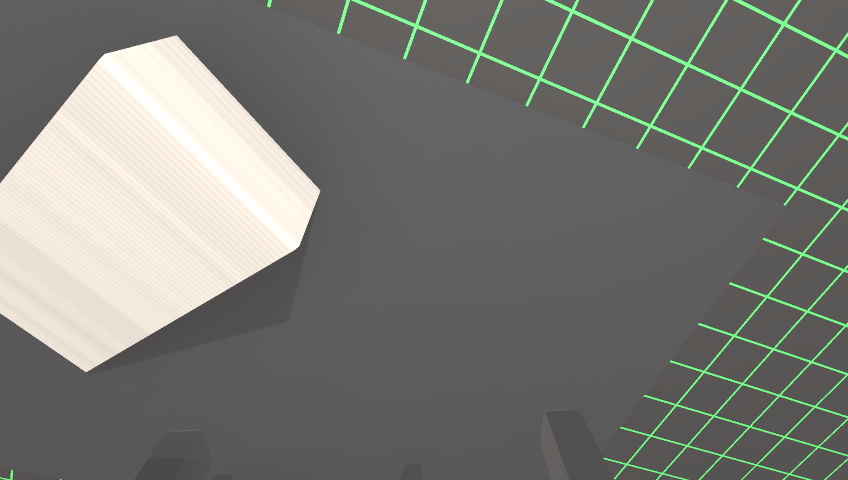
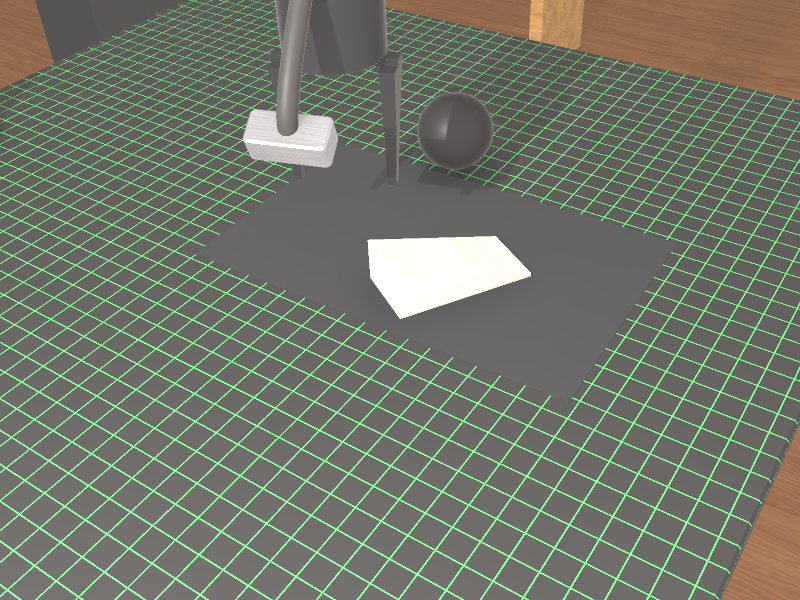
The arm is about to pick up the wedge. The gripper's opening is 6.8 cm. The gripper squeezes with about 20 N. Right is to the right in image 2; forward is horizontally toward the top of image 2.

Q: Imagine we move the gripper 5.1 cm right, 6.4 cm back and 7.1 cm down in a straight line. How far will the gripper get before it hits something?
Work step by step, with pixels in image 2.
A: Path of the gripper's tip: [346, 179] to [415, 300]
Height above the table: 7.8 cm to 0.7 cm
After 7.9 cm, a finger hits the wedge at [439, 273].
Answer: About 7.9 cm
